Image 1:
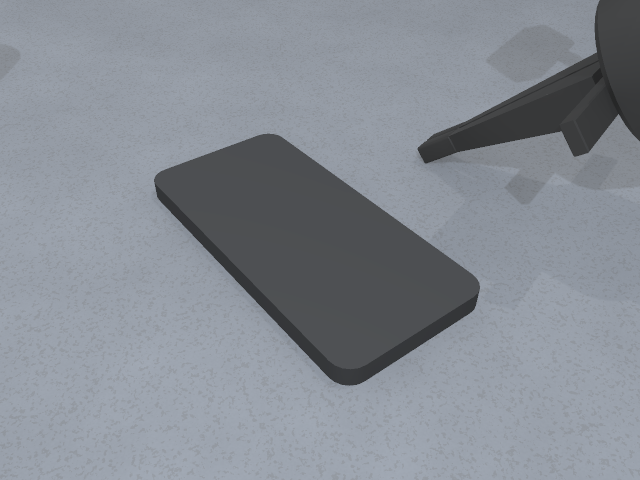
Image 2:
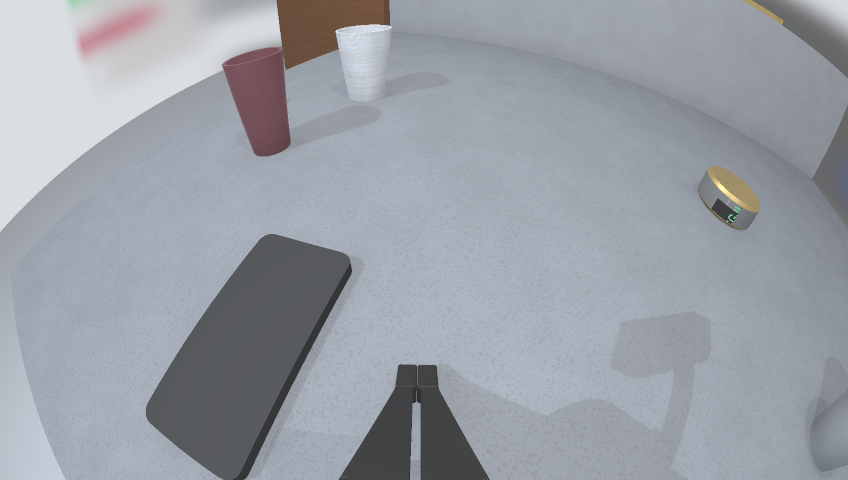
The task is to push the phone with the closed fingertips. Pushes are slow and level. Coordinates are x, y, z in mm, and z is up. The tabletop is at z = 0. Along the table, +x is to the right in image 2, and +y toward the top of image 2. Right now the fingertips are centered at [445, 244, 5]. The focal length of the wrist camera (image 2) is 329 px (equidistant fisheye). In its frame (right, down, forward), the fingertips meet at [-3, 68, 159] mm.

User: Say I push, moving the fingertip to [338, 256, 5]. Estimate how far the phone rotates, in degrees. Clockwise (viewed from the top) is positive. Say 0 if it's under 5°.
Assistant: 0

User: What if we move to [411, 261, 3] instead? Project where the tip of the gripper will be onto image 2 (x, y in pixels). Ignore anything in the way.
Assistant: [356, 342]
